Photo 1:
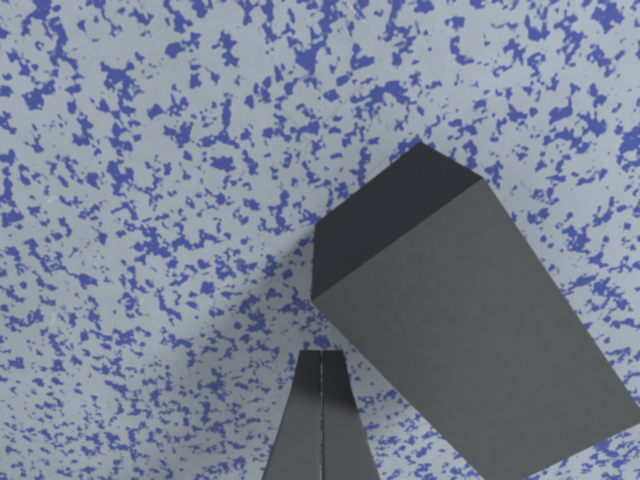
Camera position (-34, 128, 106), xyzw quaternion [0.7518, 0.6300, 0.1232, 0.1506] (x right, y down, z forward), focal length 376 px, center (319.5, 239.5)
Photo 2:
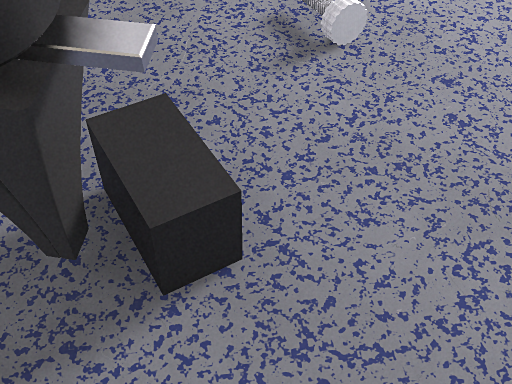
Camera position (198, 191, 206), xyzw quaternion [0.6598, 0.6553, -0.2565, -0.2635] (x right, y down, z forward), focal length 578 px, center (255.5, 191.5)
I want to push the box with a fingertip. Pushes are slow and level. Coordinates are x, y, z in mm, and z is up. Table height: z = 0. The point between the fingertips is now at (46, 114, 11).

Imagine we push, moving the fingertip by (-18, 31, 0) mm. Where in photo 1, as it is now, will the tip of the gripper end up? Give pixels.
(415, 302)

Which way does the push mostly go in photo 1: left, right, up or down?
right

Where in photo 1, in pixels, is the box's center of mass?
(456, 307)

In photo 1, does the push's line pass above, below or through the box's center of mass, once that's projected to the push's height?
Through it

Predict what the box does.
It slides along with almost no turn.

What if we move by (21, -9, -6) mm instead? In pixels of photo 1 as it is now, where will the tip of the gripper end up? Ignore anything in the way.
(306, 401)

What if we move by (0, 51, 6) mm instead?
(494, 355)
